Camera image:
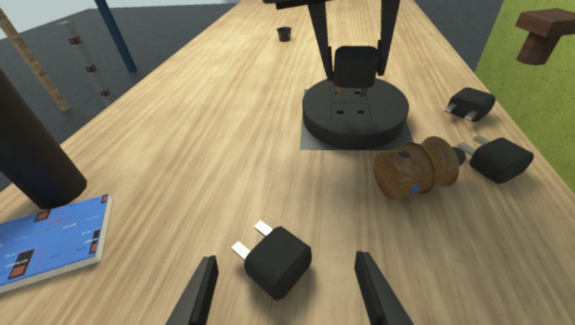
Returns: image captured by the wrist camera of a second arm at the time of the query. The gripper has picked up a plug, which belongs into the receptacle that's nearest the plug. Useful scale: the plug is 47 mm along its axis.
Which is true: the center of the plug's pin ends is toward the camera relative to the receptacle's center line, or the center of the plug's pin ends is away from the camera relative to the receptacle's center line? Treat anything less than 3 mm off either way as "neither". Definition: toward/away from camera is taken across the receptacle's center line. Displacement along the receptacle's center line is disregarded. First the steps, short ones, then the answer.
Tip at (351, 95), receptacle at (350, 112)
Gap along the axis ≈ 25.9 mm
Pushed straight in, it lands at (349, 116)
Its miss has a component of 4.4 px toward the camera
Scale that way ≈ 0.57 px/mm
Offset = 4.4 / 0.57 = 7.7 mm
So: Toward

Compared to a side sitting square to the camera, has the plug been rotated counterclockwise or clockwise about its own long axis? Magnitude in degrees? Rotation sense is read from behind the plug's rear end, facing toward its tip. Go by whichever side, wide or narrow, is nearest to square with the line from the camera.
4 degrees counterclockwise

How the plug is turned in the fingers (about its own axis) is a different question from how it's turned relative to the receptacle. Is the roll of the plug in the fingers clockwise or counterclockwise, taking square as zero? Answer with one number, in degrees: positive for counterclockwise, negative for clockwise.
-3

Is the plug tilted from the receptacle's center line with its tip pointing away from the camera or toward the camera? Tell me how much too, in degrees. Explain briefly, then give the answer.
Tip at (351, 95)
30 mm back along its center line: (354, 69)
If it were straight, that would be at (354, 67)
The difference has a component of 2.2 px toward the camera
At about 0.55 px/mm, that's 2.2 / 0.55 = 4.0 mm
Its rear end leans asin(4.0 / 30) = 8° that way, so its tip points away from the camera
So: 8 degrees away
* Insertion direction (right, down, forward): [0.07, 0.69, 0.72]
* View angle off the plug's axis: 49 degrees
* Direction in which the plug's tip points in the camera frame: [0.08, 0.58, 0.81]
